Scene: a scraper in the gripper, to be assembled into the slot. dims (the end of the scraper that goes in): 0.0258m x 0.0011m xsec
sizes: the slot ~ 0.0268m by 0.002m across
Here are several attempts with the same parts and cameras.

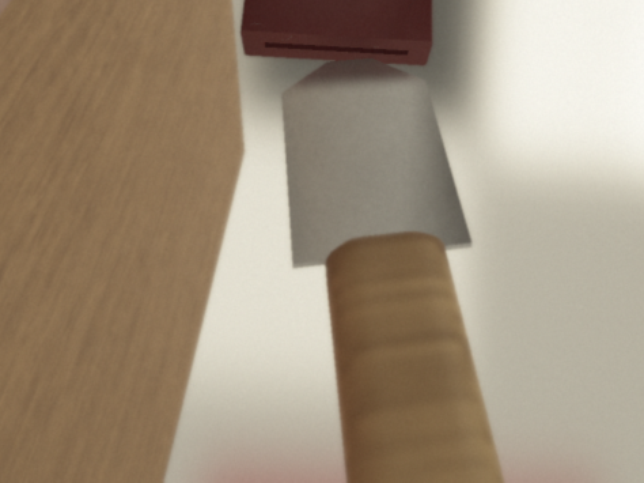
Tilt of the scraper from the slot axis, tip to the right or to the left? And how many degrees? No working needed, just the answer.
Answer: 8 degrees left

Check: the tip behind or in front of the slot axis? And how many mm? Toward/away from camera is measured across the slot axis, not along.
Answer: 0.2 mm behind

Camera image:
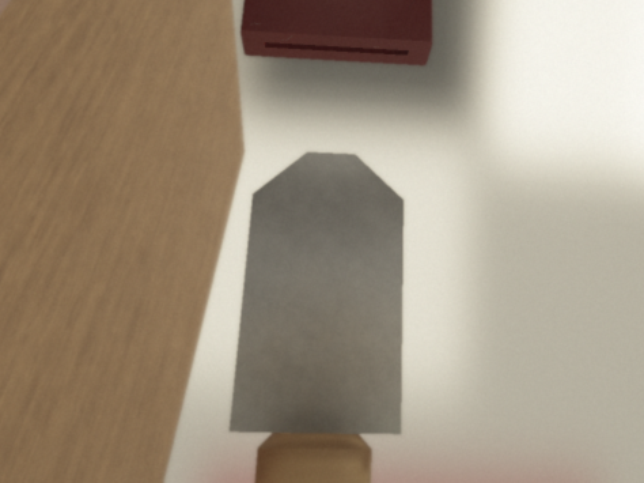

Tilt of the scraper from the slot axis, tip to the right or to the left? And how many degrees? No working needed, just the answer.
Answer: 0 degrees

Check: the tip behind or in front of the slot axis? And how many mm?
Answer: 0.0 mm

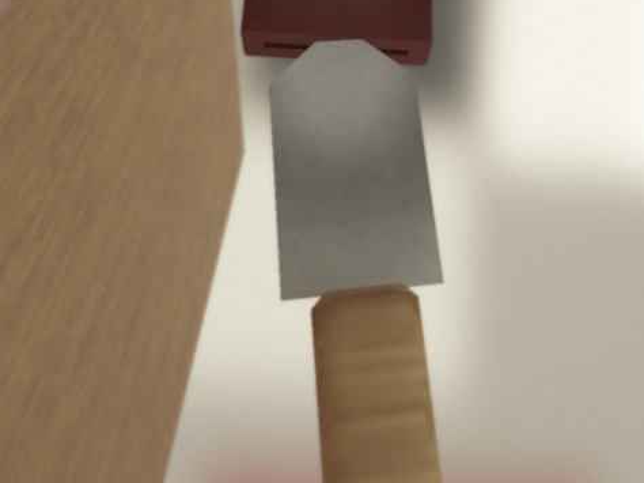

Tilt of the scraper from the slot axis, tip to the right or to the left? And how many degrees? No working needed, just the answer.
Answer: 8 degrees left

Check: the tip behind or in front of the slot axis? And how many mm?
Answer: 4.5 mm in front
